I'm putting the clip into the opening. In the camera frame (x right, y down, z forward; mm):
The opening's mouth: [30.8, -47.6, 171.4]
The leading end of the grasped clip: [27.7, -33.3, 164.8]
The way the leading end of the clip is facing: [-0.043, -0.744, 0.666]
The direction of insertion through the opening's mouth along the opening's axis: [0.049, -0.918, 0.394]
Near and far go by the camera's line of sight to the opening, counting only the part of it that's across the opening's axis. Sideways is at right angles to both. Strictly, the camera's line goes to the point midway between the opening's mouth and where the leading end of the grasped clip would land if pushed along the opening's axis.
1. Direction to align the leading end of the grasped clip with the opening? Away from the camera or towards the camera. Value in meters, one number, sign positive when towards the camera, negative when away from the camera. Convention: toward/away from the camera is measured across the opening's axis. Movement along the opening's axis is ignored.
-0.0007

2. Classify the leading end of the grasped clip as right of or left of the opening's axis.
Left

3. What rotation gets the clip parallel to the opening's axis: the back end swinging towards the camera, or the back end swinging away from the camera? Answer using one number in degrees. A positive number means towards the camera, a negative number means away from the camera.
-18

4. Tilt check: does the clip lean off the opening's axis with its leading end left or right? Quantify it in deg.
Left, 8°
